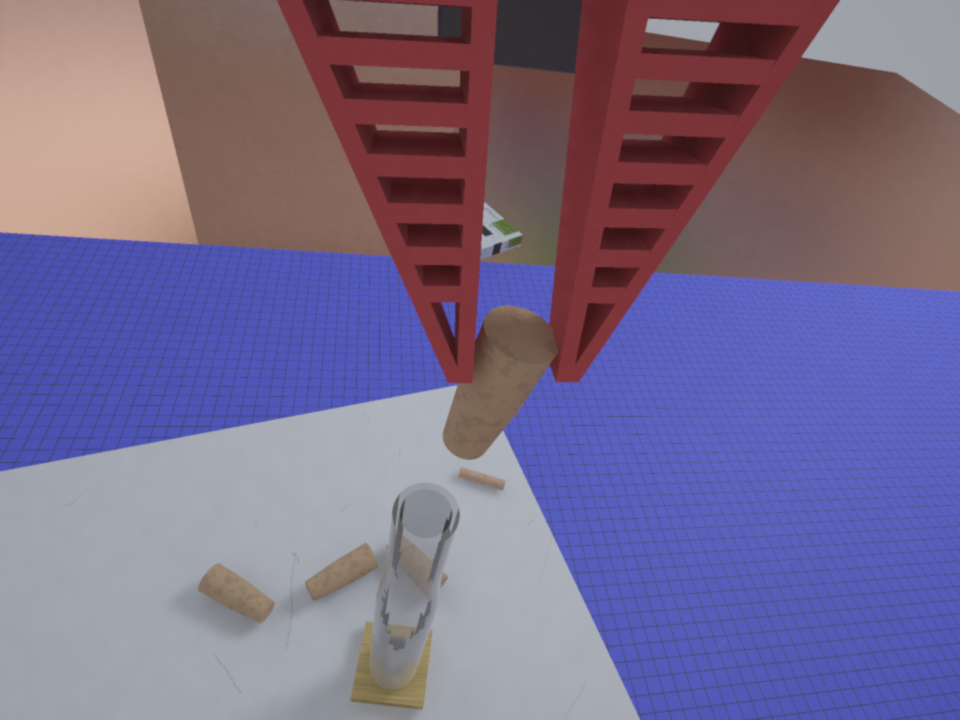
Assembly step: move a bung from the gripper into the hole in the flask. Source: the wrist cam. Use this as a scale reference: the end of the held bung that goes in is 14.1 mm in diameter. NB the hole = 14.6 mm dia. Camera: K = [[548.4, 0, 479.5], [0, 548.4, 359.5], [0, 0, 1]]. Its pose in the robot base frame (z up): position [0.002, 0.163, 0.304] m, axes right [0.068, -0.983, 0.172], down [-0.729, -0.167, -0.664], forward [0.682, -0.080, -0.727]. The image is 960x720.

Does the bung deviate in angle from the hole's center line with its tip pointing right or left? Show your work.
Tip at [465, 439]
30 mm back along its center line: [511, 352]
If it were straight, that would be at [489, 350]
The difference has a component of 22.3 px right
At about 5.24 px/mm, that's 22.3 / 5.24 = 4.3 mm
Its back end leans asin(4.3 / 30) = 8° that way, so its tip points left
So: left
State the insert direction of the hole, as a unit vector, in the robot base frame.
[0.00, 0.00, -1.00]
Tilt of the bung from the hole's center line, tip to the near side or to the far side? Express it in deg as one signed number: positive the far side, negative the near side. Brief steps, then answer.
Tip at [465, 439]
30 mm back along its center line: [511, 352]
If it were straight, that would be at [489, 350]
The difference has a component of 4.9 px to the far side
At about 3.73 px/mm, that's 4.9 / 3.73 = 1.3 mm
Its back end leans asin(1.3 / 30) = 2° that way, so its tip points to the near side
So: -2
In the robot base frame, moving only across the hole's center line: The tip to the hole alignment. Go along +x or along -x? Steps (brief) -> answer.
Move right ≈ -5.1 mm, along [-0.10, -0.99, 0.00]
Move to the far side ≈ -1.3 mm, along [0.99, -0.10, 0.00]
x: -5.1 × -0.1 + -1.3 × 0.99 = -0.8 mm
So: -x
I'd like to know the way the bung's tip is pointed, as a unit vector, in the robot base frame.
[-0.03, 0.15, -0.99]
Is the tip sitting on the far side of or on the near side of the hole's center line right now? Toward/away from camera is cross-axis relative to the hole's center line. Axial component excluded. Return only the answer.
far side
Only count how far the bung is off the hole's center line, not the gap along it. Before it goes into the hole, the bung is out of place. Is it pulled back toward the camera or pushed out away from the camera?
Pushed out
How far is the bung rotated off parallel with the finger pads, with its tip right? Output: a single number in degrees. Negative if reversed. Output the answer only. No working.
-14
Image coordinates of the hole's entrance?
[426, 512]
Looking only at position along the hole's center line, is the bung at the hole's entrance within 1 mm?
no
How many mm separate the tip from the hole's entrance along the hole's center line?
36.5 mm
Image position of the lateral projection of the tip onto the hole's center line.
[442, 438]
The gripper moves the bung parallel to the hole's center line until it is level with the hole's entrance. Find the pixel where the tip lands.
[445, 512]
